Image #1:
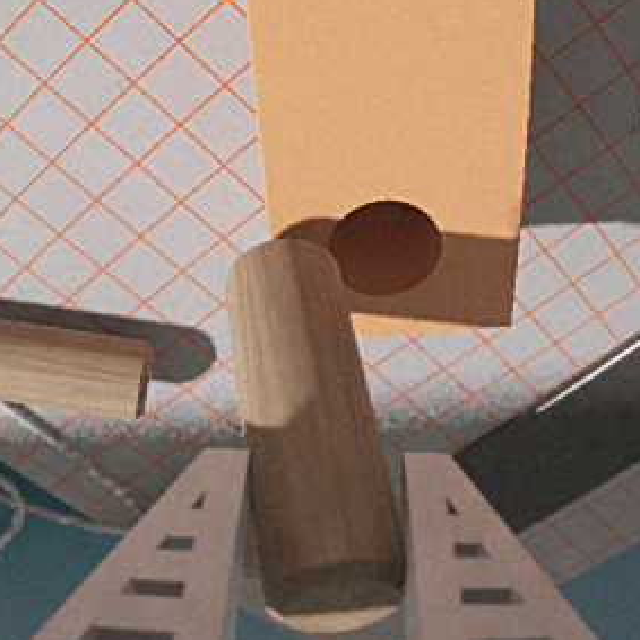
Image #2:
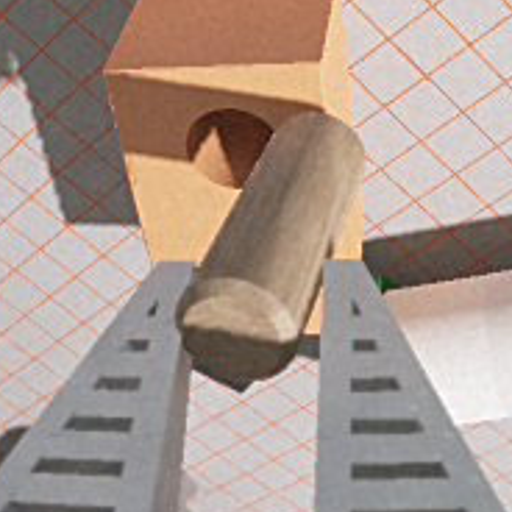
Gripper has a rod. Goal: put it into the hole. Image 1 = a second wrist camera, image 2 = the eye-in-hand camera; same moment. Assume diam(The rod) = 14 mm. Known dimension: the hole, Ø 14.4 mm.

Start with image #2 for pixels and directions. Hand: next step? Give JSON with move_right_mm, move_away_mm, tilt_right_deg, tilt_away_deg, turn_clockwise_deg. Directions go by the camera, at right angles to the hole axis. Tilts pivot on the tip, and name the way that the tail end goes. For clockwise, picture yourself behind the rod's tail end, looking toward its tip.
{"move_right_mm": -12.1, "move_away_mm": 4.7, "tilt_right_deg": 8, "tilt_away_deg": 7, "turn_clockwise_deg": 0}
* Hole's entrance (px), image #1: (384, 249)
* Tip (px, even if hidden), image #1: (281, 273)
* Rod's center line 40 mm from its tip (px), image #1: (334, 566)
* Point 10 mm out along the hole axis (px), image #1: (393, 297)
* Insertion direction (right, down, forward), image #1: [-0.01, -0.60, 0.80]
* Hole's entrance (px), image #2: (233, 149)
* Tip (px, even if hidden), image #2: (319, 152)
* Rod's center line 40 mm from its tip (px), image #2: (242, 315)
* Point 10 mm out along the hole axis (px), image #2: (222, 192)
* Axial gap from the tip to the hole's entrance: 2.3 mm
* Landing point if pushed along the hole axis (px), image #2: (321, 142)
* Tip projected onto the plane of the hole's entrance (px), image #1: (280, 262)
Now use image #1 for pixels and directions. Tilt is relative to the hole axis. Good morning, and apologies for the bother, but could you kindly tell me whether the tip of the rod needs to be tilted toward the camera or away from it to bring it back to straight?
Away
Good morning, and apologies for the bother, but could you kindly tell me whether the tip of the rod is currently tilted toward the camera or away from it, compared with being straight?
Toward
